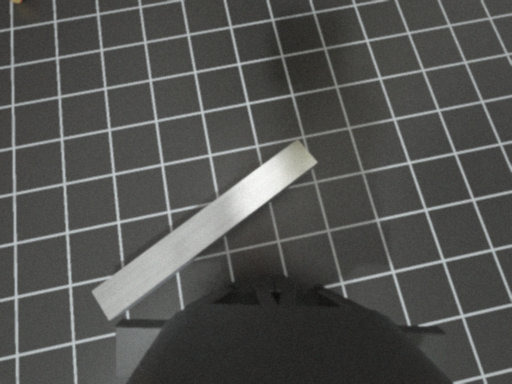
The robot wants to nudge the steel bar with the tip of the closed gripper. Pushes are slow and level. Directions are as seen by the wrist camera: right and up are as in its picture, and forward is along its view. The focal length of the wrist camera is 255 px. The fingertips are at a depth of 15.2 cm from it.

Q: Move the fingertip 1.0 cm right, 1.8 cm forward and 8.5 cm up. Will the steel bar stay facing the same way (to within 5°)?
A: No.

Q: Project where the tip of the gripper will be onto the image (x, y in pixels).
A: [285, 155]

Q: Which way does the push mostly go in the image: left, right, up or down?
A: up
